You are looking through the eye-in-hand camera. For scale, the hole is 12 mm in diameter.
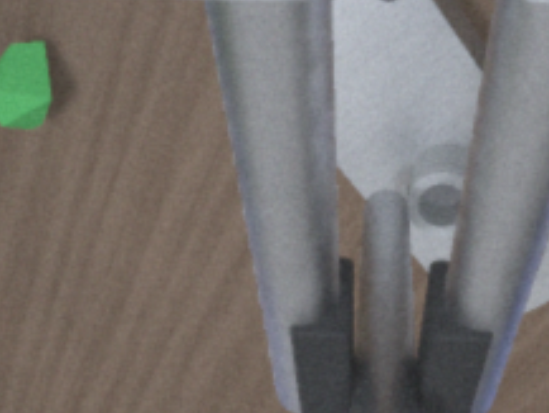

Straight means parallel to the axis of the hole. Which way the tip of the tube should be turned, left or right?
It should be turned to the right.
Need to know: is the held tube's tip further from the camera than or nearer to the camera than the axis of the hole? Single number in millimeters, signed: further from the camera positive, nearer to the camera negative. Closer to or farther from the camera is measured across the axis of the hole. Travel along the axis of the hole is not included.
2.0
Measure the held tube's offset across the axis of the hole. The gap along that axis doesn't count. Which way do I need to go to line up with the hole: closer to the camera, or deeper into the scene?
Closer to the camera.
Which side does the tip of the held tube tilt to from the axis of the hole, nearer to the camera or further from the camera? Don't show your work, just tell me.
Further
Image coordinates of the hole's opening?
(442, 205)
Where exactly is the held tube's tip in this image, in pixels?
(386, 210)
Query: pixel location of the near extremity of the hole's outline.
(446, 184)
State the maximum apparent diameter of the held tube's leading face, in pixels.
45 px
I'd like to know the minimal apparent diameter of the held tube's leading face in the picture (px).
42 px
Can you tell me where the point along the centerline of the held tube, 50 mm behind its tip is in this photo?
(385, 313)
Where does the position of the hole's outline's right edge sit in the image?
(466, 209)
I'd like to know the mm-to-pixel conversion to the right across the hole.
4.1
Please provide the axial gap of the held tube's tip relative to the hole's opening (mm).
2.3 mm
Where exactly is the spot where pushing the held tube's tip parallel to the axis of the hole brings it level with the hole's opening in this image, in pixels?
(387, 206)
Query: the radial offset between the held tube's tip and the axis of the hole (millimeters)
13.7 mm
